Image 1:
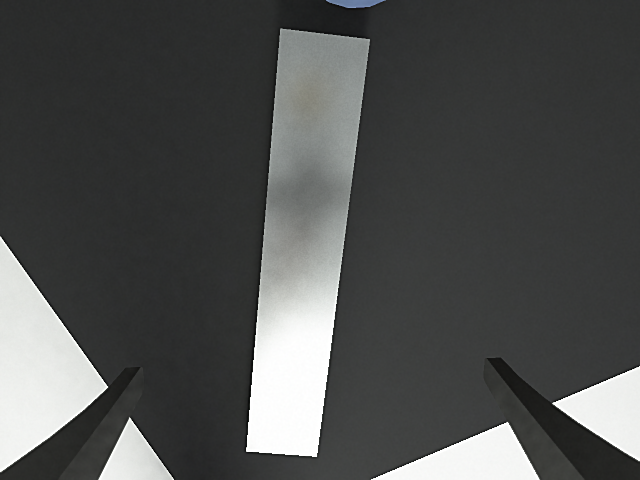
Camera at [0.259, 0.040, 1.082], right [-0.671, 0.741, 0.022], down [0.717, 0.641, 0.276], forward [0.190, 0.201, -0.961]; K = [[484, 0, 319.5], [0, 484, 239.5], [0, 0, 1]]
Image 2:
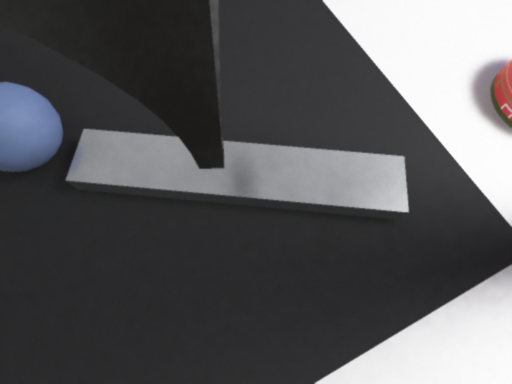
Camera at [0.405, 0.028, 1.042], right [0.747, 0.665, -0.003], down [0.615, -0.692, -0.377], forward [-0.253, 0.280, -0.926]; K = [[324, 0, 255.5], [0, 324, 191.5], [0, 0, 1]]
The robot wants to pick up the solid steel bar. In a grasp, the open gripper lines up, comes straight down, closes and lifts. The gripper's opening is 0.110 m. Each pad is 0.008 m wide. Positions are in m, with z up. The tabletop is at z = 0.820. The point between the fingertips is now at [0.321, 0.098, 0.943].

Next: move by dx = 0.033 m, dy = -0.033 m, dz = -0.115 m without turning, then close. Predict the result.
A finger hits the solid steel bar on the way in.
